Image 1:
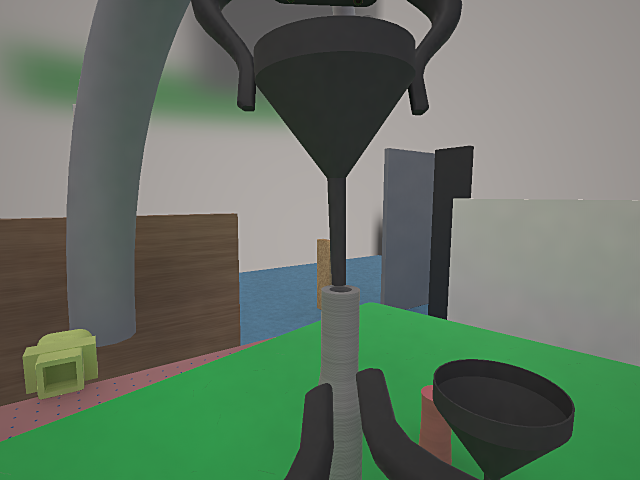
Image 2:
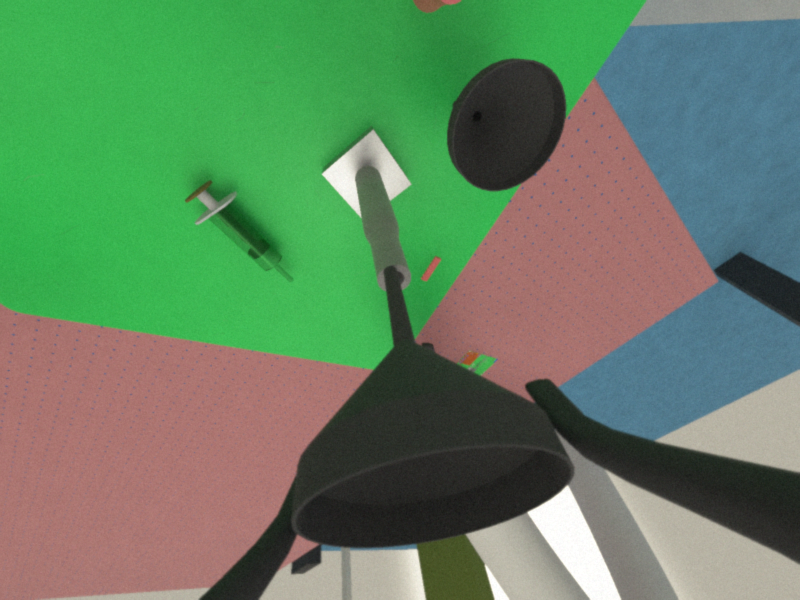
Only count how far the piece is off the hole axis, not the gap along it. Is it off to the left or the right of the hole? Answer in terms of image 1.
left
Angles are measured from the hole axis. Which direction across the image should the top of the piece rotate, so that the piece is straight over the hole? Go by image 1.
Right
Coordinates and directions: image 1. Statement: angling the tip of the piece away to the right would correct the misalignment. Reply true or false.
false
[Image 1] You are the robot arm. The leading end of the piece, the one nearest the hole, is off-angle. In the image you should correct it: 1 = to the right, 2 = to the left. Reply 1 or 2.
2
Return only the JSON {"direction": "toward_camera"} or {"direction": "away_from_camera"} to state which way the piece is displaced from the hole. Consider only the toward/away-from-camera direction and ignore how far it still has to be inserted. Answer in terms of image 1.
{"direction": "away_from_camera"}
